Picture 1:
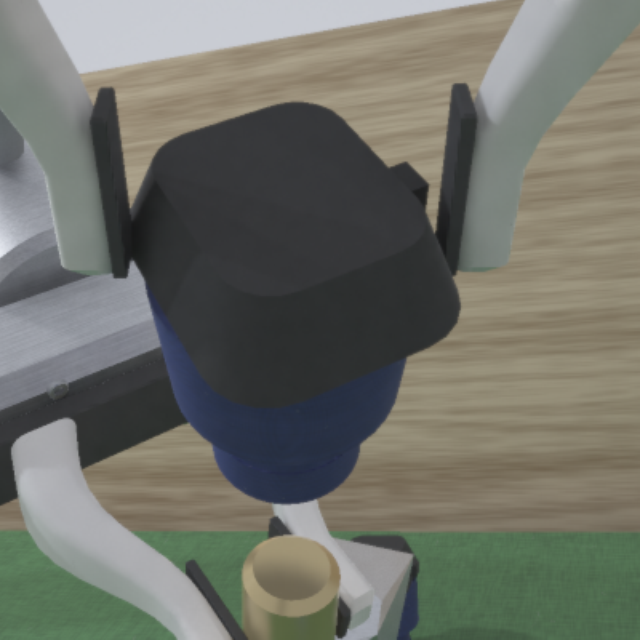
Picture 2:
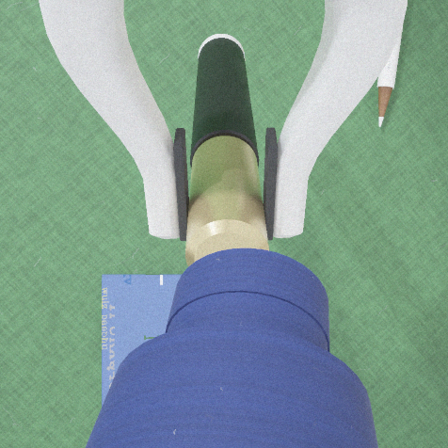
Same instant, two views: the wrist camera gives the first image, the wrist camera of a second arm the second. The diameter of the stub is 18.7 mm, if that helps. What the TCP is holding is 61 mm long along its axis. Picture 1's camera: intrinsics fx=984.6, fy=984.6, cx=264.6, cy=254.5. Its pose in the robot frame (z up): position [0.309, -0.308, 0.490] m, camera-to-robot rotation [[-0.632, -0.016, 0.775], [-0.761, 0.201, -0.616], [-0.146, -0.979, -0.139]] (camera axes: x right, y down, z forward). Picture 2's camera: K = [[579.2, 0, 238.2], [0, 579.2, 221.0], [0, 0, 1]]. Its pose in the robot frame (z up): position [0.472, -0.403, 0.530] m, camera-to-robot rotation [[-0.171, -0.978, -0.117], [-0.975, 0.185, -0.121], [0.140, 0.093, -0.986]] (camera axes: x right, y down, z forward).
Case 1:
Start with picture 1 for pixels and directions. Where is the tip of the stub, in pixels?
(291, 567)

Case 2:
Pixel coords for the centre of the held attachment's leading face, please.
(286, 440)

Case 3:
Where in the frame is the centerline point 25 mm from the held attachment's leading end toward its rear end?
(285, 352)

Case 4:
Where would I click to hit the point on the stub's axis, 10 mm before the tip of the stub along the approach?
(293, 531)

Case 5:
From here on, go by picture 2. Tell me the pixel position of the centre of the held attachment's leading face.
(251, 303)

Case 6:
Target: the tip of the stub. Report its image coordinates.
(227, 260)

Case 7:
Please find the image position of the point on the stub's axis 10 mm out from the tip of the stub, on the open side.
(228, 289)

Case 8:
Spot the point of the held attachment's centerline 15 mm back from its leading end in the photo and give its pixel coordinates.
(243, 375)

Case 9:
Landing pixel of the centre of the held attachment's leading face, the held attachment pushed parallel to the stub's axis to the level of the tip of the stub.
(245, 228)

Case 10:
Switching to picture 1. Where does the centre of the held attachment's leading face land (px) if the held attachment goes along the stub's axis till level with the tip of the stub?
(283, 529)

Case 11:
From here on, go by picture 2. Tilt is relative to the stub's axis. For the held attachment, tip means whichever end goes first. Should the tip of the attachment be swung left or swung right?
It should be swung left.

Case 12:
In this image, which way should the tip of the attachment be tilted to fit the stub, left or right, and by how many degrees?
Left, 8 degrees

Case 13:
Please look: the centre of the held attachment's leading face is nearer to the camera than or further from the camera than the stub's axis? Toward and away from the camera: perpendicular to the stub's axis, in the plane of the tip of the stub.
Nearer

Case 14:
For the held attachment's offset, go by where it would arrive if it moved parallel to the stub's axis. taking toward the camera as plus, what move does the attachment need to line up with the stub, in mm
-8.1 mm

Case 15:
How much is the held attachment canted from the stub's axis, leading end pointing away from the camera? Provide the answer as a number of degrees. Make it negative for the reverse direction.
-8

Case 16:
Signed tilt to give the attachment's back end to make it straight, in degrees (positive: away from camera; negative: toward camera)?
-8°
